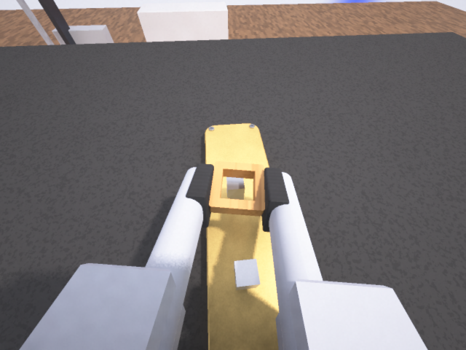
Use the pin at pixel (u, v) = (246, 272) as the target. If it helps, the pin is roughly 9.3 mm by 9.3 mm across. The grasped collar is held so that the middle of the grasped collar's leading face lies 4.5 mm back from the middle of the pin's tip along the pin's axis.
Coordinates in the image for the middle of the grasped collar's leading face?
(237, 191)
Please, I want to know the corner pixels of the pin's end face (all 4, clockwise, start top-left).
(234, 261), (256, 258), (260, 284), (236, 287)
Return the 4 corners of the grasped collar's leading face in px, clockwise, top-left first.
(215, 169), (261, 172), (262, 216), (209, 212)
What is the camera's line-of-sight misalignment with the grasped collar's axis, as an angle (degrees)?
27
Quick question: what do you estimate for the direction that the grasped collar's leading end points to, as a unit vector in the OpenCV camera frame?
[-0.04, 0.53, 0.85]
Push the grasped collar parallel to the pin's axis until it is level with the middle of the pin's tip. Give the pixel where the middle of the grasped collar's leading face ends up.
(237, 195)
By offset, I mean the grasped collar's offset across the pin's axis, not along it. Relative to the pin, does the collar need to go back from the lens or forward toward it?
Forward toward the lens, 34 mm.
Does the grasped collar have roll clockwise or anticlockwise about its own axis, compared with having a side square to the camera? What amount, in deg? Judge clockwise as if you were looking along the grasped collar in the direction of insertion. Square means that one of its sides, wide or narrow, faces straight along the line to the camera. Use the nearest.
4° anticlockwise
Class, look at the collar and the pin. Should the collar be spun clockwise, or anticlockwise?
anticlockwise
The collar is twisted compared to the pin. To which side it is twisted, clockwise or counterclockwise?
Clockwise
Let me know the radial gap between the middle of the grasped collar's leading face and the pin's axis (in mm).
35
